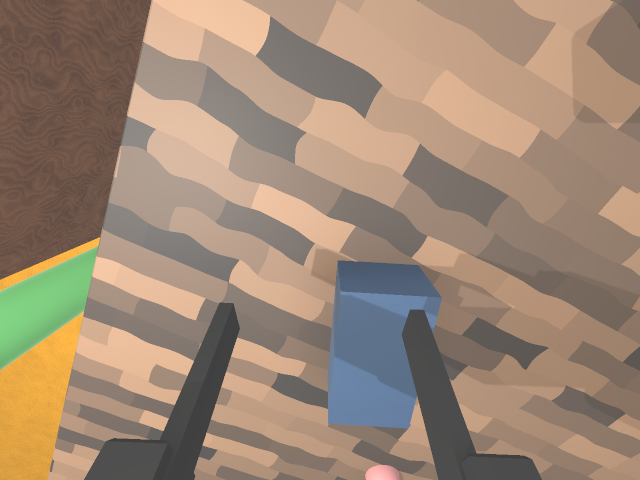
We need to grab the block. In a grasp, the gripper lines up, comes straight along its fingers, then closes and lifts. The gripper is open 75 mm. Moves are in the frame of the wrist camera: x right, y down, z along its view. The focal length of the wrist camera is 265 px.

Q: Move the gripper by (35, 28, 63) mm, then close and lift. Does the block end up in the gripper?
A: Yes.

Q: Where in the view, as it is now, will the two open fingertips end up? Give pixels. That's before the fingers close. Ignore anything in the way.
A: (317, 329) and (427, 333)

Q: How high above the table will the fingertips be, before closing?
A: 10 mm

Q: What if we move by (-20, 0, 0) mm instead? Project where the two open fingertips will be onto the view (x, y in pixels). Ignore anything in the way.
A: (192, 315) and (359, 321)

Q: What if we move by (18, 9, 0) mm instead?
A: (277, 335) and (445, 341)

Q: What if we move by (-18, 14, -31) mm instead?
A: (153, 385) and (380, 394)

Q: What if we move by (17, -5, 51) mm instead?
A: (288, 284) and (405, 288)

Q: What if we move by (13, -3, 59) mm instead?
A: (284, 286) and (396, 290)

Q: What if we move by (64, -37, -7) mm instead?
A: (383, 232) and (564, 238)

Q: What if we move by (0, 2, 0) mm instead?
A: (237, 320) and (405, 326)
